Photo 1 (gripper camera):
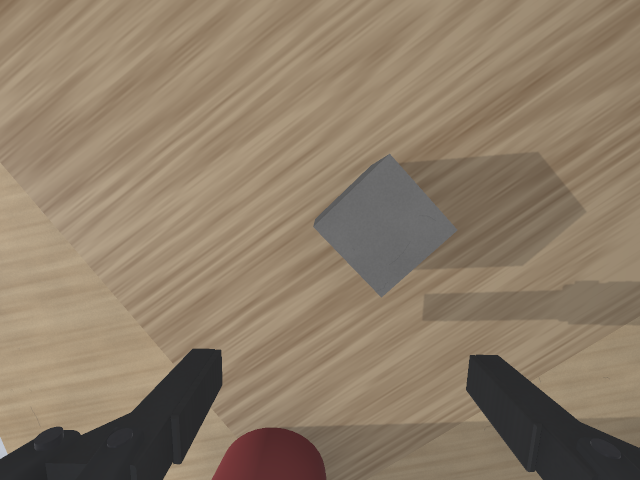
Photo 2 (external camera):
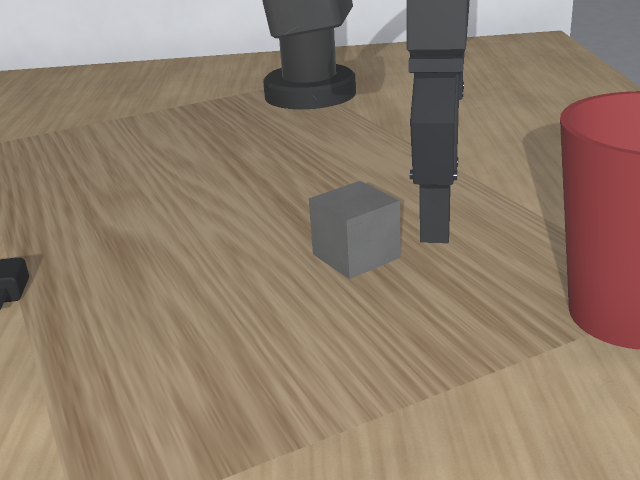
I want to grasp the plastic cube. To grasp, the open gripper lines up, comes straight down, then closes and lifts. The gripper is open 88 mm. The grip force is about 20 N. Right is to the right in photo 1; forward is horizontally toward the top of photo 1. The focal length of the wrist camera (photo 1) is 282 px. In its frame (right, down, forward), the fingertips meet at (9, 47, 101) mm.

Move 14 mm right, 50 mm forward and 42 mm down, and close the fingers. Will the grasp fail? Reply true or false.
false
